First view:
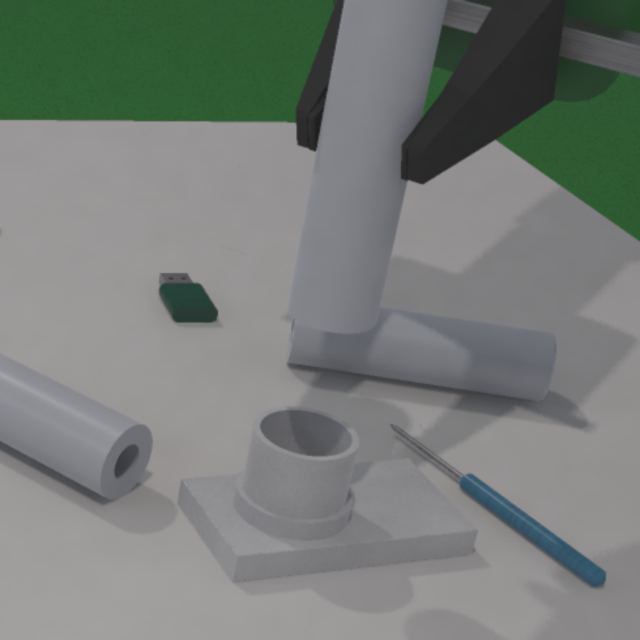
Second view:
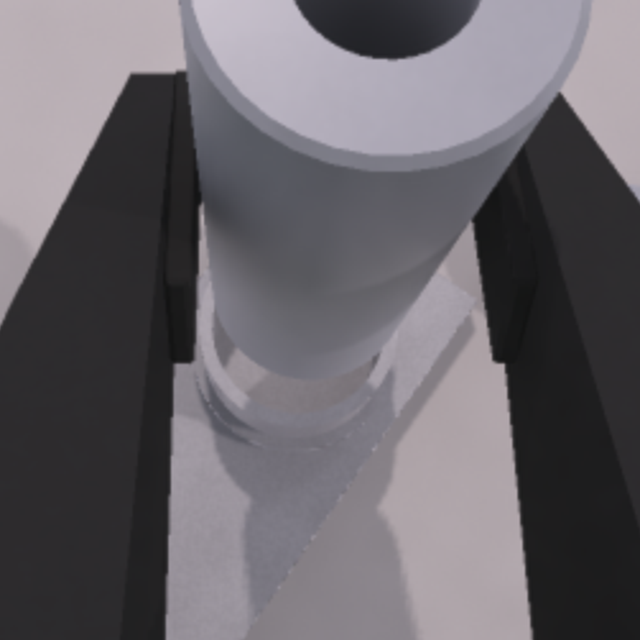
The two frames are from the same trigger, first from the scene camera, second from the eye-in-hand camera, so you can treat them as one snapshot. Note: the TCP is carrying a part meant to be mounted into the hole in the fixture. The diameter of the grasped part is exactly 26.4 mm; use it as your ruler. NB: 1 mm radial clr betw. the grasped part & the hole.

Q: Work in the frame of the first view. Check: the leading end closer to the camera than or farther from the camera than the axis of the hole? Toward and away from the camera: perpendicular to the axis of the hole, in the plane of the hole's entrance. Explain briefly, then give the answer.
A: Leading end at (331, 313), hole at (306, 432)
Gap along the axis ≈ 40.1 mm
Pushed straight in, it lands at (307, 431)
Its miss has a component of 1.2 px farther from the camera
Scale that way ≈ 1.53 px/mm
Offset = 1.2 / 1.53 = 0.8 mm
Answer: Farther
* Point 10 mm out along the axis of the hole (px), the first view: (312, 404)
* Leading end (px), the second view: (309, 281)
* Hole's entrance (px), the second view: (298, 325)
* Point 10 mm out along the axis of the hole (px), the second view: (300, 314)
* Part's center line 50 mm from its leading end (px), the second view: (334, 177)
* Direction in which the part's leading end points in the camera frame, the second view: [-0.01, 0.30, 0.96]
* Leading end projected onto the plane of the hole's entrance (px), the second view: (298, 330)

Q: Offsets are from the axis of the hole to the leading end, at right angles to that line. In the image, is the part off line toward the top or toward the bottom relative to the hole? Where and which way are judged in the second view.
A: Toward the bottom
